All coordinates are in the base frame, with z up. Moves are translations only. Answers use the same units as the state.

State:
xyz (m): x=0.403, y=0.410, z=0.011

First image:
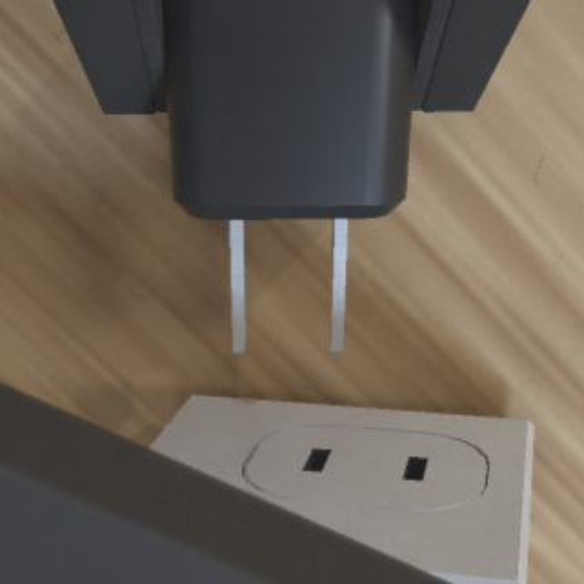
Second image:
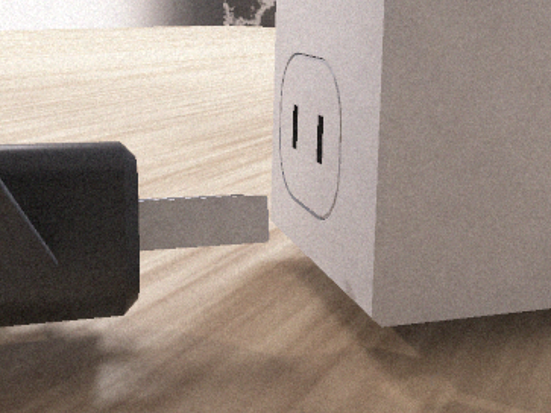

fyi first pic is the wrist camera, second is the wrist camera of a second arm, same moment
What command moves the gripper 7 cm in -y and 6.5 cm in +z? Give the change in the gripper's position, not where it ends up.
x=0.000, y=-0.070, z=0.065
